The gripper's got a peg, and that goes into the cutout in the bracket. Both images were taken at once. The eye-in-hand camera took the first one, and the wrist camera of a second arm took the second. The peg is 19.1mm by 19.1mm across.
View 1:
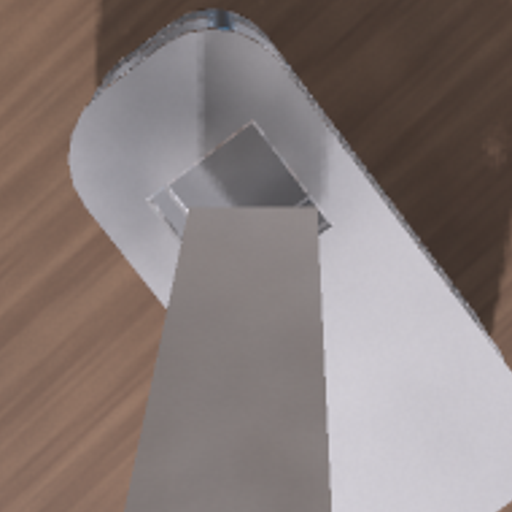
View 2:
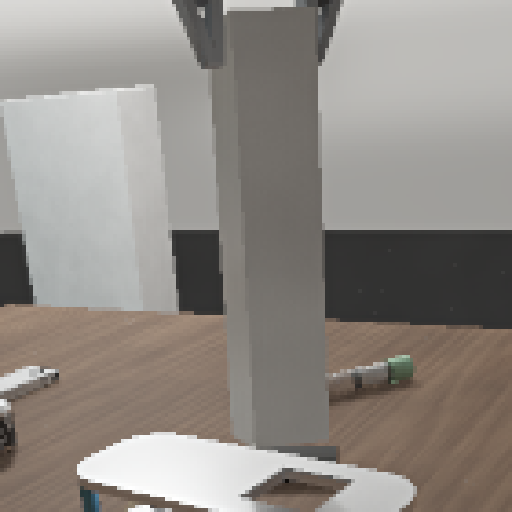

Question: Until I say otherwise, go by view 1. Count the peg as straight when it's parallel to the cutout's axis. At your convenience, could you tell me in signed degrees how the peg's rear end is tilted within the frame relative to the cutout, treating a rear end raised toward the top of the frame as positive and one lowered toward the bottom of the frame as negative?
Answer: -8.1°

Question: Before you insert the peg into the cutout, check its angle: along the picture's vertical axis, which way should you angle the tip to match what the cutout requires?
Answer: Down

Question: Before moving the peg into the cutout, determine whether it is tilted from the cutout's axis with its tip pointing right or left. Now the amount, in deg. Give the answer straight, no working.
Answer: 3.7 deg right

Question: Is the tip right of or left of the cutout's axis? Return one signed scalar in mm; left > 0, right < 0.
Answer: -1.8

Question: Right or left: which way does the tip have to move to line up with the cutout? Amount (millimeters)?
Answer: 1.8 mm left

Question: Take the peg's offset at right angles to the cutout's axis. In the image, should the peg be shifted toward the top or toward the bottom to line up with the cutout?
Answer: Toward the top

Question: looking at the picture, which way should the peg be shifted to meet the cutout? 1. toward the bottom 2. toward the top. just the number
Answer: 2
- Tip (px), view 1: [253, 267]
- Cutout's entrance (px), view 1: [239, 212]
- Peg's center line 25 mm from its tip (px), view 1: [247, 344]
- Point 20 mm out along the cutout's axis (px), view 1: [242, 244]
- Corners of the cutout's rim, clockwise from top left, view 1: [149, 201], [252, 123], [329, 224], [227, 300]
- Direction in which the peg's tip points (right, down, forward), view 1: [0.00, -0.26, 0.96]
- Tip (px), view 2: [279, 437]
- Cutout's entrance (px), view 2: [296, 488]
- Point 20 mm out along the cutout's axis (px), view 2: [292, 413]
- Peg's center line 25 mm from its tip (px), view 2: [274, 336]
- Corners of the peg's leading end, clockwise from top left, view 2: [232, 435], [301, 426], [329, 439], [255, 449]
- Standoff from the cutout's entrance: 12.3 mm
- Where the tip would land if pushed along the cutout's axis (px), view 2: [282, 482]
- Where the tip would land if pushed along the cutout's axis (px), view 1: [250, 246]

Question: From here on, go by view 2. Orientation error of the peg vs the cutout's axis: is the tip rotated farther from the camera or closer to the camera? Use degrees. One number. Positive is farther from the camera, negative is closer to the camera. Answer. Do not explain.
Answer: -8.9

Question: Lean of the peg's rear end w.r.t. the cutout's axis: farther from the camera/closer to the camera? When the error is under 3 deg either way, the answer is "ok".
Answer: Farther

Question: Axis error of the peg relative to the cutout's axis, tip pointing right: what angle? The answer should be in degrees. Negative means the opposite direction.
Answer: -0.8

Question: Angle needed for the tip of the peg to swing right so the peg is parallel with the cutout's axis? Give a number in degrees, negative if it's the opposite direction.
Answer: 0.8
